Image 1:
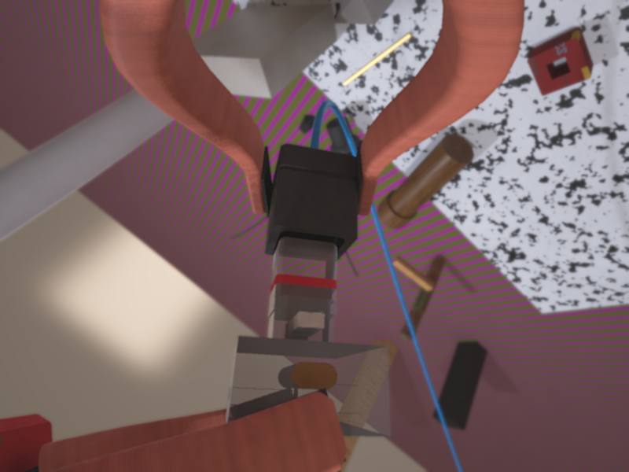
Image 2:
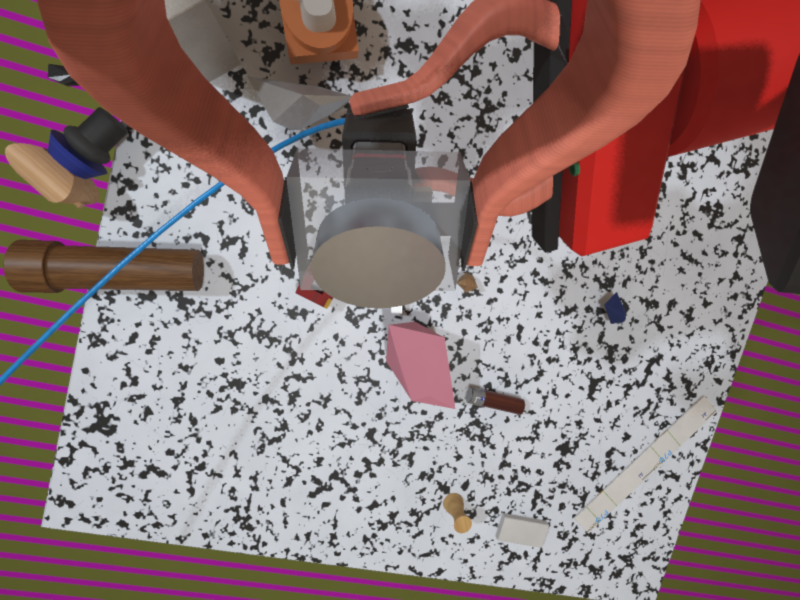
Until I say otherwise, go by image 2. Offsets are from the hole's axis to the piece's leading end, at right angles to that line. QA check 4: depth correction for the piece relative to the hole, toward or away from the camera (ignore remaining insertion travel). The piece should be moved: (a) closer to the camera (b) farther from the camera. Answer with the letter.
b
